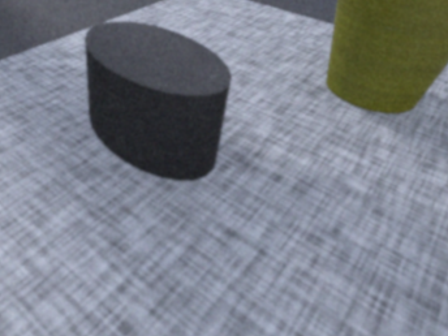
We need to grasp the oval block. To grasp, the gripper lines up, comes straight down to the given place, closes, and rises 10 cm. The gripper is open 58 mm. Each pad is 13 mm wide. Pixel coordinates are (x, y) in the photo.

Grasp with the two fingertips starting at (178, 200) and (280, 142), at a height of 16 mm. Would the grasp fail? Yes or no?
Yes
